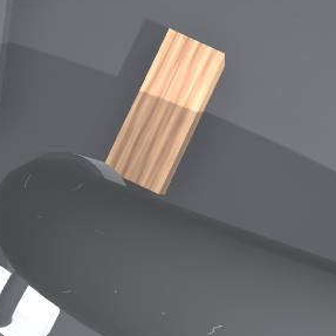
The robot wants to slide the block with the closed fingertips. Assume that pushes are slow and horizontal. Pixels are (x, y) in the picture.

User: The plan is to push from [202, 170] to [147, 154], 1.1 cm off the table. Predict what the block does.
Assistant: It slides, and turns clockwise by about 35° (seen from above).

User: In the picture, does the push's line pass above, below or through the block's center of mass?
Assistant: Below it
